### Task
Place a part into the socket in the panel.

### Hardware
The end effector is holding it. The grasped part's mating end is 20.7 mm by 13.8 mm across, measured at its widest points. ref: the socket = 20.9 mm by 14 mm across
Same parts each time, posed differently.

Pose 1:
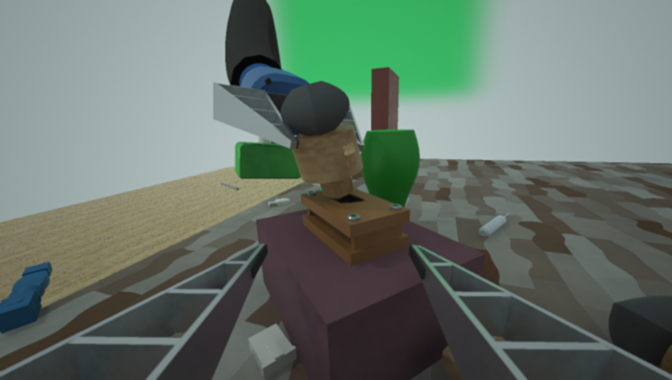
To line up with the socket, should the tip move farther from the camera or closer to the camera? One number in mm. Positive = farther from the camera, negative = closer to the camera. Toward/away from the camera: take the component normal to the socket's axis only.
-3

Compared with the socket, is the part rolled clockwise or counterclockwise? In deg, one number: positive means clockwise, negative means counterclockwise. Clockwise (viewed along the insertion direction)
-11
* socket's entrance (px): (346, 198)

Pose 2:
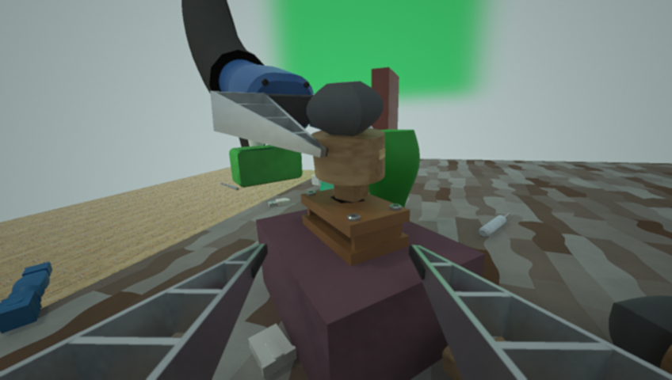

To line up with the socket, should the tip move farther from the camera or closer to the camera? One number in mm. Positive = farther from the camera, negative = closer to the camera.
0

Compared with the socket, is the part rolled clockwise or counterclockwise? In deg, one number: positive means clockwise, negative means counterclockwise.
-27
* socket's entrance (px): (346, 198)
